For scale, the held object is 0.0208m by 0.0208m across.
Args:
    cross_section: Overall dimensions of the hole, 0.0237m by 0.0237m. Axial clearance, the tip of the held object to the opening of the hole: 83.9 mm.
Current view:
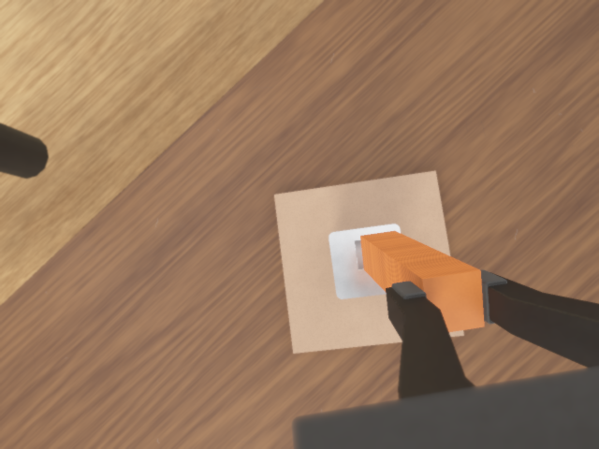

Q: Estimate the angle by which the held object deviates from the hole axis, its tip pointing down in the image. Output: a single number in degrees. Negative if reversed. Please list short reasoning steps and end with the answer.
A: Tip at (379, 250)
50 mm back along its center line: (410, 272)
If it were straight, that would be at (389, 246)
The difference has a component of 25.6 px down in the image
At about 2.19 px/mm, that's 25.6 / 2.19 = 11.7 mm
Its rear end leans asin(11.7 / 50) = 14° that way, so its tip points up in the image
Answer: -14

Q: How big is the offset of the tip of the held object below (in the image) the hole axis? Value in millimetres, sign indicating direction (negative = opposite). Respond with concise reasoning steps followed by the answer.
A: Tip at (379, 250), hole at (371, 253)
Gap along the axis ≈ 83.9 mm
Pushed straight in, it lands at (369, 253)
Its miss has a component of 0.7 px down in the image
Scale that way ≈ 1.24 px/mm
Offset = 0.7 / 1.24 = 0.6 mm
Answer: 0.6

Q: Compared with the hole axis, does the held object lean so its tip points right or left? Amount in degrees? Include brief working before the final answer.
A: Tip at (379, 250)
50 mm back along its center line: (410, 272)
If it were straight, that would be at (389, 246)
The difference has a component of 20.1 px right
At about 2.23 px/mm, that's 20.1 / 2.23 = 9.0 mm
Its rear end leans asin(9.0 / 50) = 10° that way, so its tip points left
Answer: 10 degrees left
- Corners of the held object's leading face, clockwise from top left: (360, 235), (394, 230), (398, 264), (363, 269)
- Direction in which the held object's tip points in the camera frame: [-0.07, -0.13, 0.99]
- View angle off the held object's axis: 20 degrees
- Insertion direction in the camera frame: [0.11, 0.10, 0.99]
